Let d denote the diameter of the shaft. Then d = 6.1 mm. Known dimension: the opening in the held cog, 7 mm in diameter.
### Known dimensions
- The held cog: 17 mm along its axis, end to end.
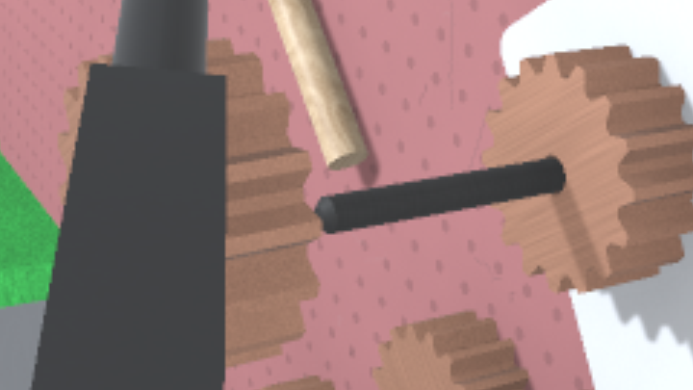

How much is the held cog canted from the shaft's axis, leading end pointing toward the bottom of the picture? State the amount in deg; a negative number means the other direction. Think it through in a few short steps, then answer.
Leading end at (239, 198)
10 mm back along its center line: (170, 211)
If it were straight, that would be at (169, 210)
The difference has a component of 1.8 px toward the bottom of the picture
At about 7.85 px/mm, that's 1.8 / 7.85 = 0.2 mm
Its rear end leans asin(0.2 / 10) = 1° that way, so its leading end points toward the top of the picture
=> -1
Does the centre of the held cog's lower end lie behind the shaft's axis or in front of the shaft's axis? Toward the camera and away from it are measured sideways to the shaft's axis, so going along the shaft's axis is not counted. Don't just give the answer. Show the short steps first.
Leading end at (239, 198), shaft at (318, 216)
Gap along the axis ≈ 26.3 mm
Pushed straight on, it lands at (408, 170)
Its miss has a component of 96.6 px toward the viewer
Scale that way ≈ 3.38 px/mm
Offset = 96.6 / 3.38 = 28.6 mm
=> In front
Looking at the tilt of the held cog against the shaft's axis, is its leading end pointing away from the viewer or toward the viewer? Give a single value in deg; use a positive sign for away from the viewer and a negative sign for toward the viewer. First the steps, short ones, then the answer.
If it were straight, the held cog would be seen about 65° from end-on
It's seen about 64° from end-on
Its rear end leans 65 - 64 = 1° toward the viewer, so its leading end points away from the viewer
=> 1
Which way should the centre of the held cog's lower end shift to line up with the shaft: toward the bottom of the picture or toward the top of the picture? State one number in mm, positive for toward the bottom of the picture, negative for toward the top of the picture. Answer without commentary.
4.4
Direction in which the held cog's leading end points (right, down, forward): [0.91, -0.17, 0.38]
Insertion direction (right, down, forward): [0.92, -0.15, 0.37]
